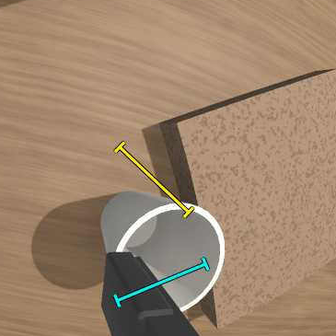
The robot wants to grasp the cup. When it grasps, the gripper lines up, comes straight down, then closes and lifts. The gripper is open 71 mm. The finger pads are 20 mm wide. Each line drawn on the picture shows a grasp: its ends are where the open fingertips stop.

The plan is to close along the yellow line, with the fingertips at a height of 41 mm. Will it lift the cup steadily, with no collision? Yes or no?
No
